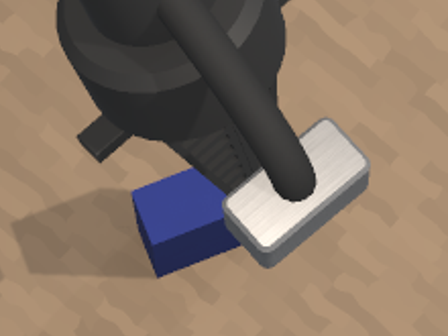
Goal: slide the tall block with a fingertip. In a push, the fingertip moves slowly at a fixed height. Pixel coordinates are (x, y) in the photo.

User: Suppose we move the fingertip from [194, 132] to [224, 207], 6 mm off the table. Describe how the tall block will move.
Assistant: It slides, and turns clockwise by about 20° (seen from above).
